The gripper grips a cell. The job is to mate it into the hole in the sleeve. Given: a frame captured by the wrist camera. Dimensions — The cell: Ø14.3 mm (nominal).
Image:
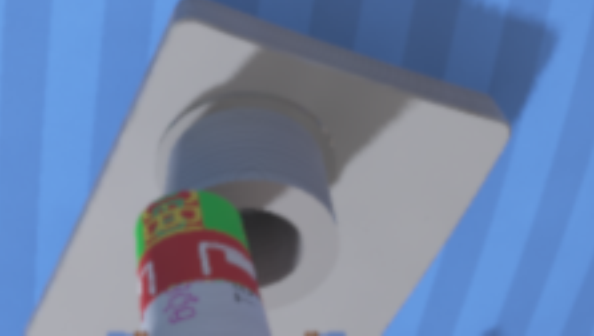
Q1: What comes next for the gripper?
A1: Tilt the cell's rear end 8° left and 2° to the near side, pivoting on its leading end. Shift the cell 8.3 mm right and 6.8 mm to the far side. Then push it straight in.
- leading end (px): [188, 228]
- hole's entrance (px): [248, 250]
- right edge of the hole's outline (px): [304, 249]
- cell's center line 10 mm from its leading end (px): [195, 275]
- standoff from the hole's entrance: 3.7 mm
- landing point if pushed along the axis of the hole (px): [189, 213]
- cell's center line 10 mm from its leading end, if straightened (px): [184, 273]
